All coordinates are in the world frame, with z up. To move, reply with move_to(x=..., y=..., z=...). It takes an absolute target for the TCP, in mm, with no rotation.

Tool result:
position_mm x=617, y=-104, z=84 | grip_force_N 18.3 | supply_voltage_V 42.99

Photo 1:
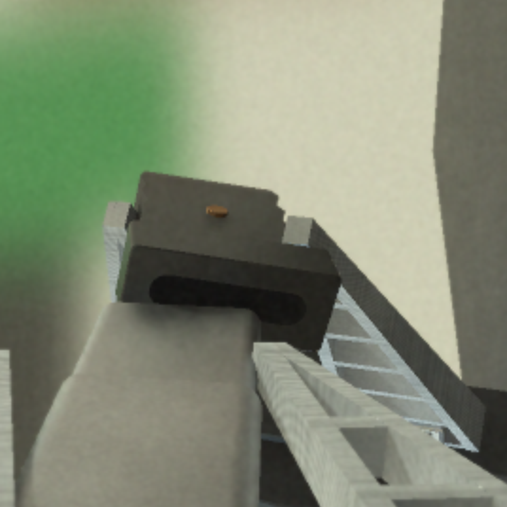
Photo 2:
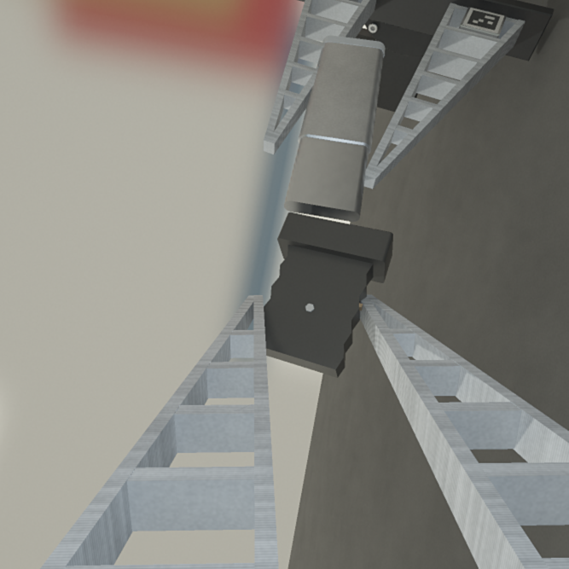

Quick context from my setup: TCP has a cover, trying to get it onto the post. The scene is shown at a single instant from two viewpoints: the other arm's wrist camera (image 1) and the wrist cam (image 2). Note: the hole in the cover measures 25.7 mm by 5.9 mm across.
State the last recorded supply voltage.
42.99 V
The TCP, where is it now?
x=617, y=-104, z=84
